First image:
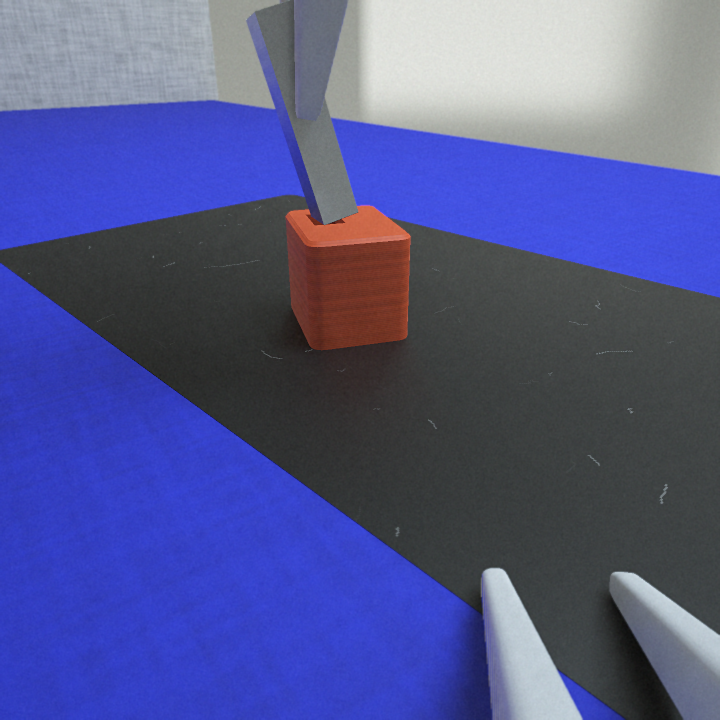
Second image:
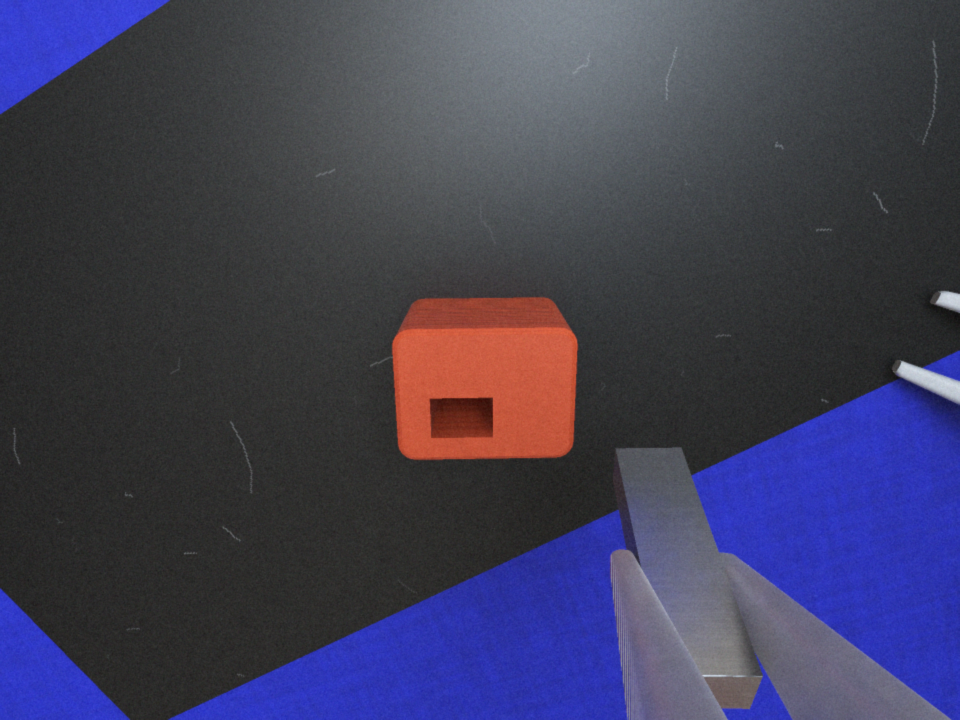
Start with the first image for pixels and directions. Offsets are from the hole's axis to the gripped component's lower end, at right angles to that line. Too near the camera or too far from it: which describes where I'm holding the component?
Too near the camera.

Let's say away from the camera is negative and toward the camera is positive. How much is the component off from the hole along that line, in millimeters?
+45.6 mm

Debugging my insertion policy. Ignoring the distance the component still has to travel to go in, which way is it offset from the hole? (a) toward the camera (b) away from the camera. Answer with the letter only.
a

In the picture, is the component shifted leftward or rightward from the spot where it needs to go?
It's shifted rightward.

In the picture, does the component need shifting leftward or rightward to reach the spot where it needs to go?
It needs shifting leftward.

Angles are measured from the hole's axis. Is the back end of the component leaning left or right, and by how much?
Left, 16°
